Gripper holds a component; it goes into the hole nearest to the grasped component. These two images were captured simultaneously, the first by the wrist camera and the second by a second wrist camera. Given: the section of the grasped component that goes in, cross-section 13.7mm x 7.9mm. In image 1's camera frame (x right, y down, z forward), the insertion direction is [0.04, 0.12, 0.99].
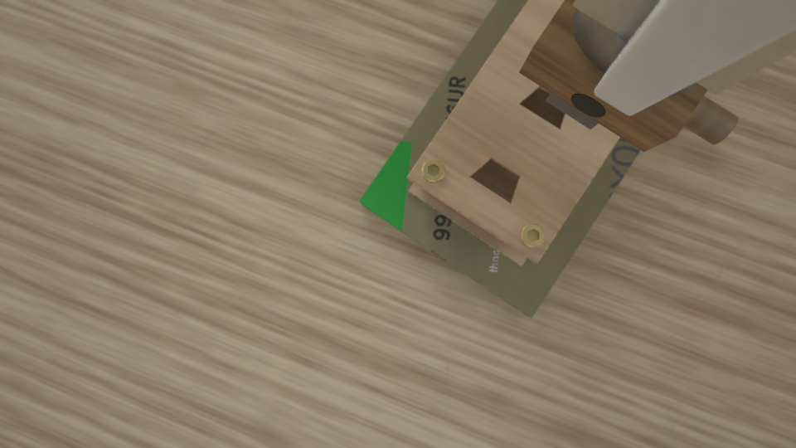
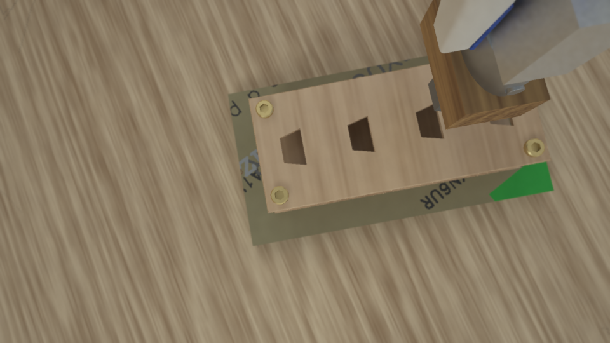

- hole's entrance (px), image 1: (547, 105)
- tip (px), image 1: (575, 103)
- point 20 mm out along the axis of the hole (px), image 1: (568, 76)
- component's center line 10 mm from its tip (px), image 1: (588, 90)
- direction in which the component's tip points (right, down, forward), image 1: [0.04, 0.07, 1.00]
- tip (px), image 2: (442, 96)
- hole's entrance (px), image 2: (429, 122)
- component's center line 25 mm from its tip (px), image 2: (474, 63)
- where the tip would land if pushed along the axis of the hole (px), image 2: (430, 107)
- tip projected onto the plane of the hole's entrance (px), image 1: (560, 120)
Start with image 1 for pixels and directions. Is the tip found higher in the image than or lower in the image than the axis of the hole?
lower
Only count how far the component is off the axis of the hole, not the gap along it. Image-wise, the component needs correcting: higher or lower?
Higher
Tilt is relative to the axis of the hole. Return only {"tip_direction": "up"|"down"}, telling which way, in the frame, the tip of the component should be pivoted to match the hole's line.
{"tip_direction": "down"}
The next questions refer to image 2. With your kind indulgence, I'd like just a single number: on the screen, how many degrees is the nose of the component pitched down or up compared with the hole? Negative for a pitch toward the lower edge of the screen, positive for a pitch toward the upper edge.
-2°
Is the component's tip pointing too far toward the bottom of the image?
Yes
